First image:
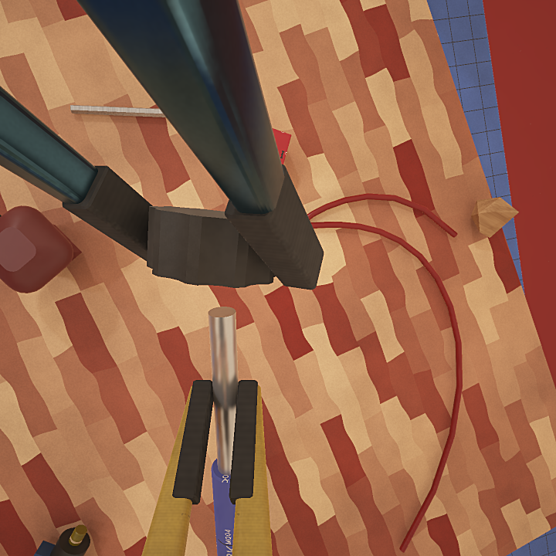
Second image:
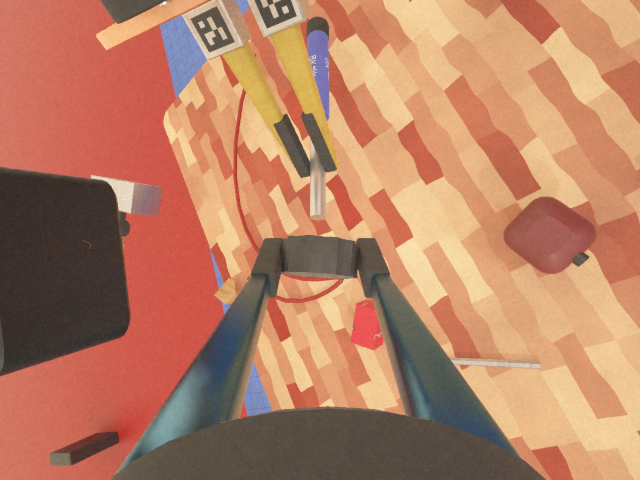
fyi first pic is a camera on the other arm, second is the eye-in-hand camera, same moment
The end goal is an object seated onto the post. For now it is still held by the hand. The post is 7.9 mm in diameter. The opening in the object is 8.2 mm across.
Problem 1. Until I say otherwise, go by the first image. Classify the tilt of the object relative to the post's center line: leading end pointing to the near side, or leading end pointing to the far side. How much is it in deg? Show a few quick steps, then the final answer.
Leading end at (214, 270)
10 mm back along its center line: (217, 234)
If it were straight, that would be at (212, 234)
The difference has a component of 0.4 px to the far side
At about 0.66 px/mm, that's 0.4 / 0.66 = 0.6 mm
Its rear end leans asin(0.6 / 10) = 3° that way, so its leading end points to the near side
Final answer: near side, 3°

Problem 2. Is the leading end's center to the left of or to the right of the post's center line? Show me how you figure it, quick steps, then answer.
Leading end at (214, 270), post at (221, 311)
Gap along the axis ≈ 12.3 mm
Pushed straight on, it lands at (216, 311)
Its miss has a component of 5.4 px left
Scale that way ≈ 3.56 px/mm
Offset = 5.4 / 3.56 = 1.5 mm
Final answer: left

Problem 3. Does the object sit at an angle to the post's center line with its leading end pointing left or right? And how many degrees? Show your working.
Leading end at (214, 270)
10 mm back along its center line: (217, 234)
If it were straight, that would be at (212, 234)
The difference has a component of 5.0 px right
At about 3.8 px/mm, that's 5.0 / 3.8 = 1.3 mm
Its rear end leans asin(1.3 / 10) = 7° that way, so its leading end points left
Final answer: left, 7°

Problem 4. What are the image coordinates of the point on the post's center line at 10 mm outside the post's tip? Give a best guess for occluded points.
(220, 278)

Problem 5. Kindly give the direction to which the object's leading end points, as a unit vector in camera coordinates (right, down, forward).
[-0.12, 0.97, 0.21]

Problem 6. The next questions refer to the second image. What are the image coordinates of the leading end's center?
(321, 242)

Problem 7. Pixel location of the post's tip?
(318, 217)

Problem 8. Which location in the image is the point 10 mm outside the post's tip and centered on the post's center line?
(318, 237)

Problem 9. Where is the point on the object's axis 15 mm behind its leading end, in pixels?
(318, 274)

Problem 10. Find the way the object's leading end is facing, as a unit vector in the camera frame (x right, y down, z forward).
[0.07, -0.98, 0.16]

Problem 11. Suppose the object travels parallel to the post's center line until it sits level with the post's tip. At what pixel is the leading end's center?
(321, 217)

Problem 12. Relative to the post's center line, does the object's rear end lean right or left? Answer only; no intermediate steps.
left

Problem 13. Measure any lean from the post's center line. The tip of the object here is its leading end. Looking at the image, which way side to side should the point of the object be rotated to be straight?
Left
